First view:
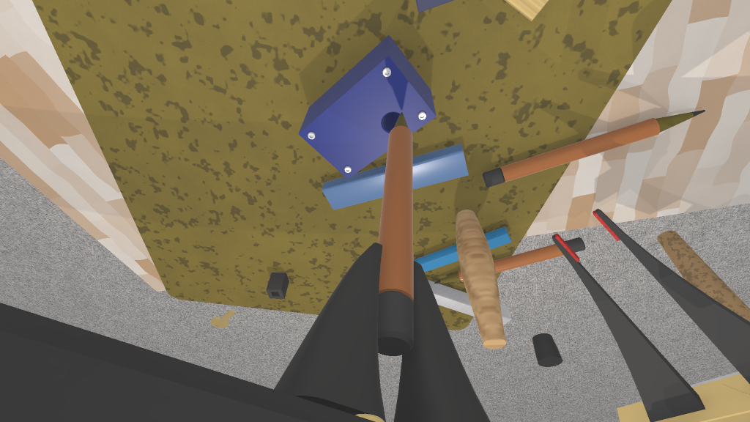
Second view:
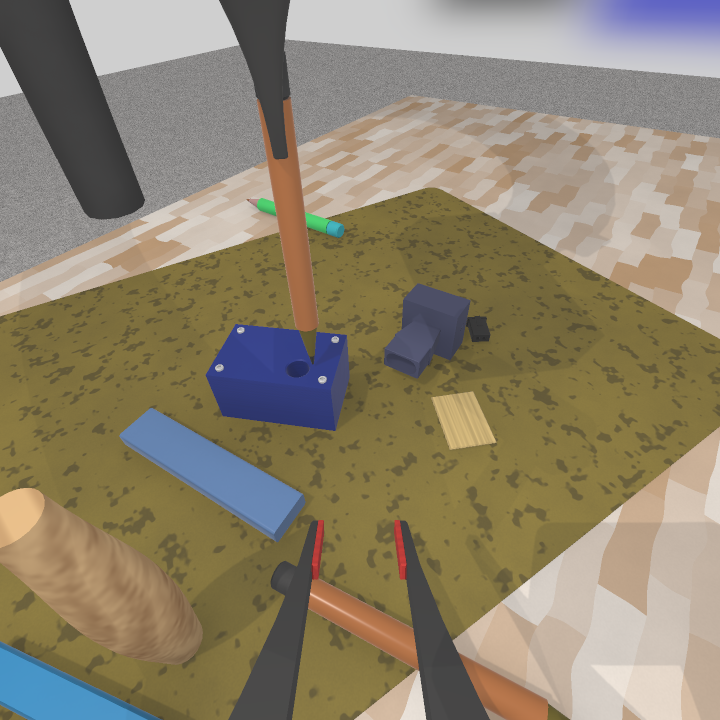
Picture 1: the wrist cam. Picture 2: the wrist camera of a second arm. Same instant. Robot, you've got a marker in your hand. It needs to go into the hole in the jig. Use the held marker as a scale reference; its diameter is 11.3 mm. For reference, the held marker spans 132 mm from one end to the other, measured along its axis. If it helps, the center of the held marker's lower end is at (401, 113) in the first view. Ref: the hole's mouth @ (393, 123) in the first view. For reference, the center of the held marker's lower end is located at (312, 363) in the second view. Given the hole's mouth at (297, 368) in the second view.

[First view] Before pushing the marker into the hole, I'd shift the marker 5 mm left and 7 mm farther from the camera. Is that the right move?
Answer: No. Swing the marker's back end 2 degrees right, pivoting on its leading end. Then make that move, and guide it straight in.
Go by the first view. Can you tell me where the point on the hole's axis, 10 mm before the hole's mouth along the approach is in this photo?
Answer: (393, 132)
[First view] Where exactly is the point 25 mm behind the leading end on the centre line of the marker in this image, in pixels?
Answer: (400, 135)
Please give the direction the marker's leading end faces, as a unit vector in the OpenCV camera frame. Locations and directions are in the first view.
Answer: [0.08, -0.65, 0.75]
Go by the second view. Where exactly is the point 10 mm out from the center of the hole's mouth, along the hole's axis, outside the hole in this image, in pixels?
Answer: (295, 354)
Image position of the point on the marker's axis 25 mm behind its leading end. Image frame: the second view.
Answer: (307, 325)
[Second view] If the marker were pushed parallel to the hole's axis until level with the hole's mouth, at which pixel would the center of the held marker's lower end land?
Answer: (313, 366)
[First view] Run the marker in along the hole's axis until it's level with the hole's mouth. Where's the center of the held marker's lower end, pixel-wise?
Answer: (401, 111)
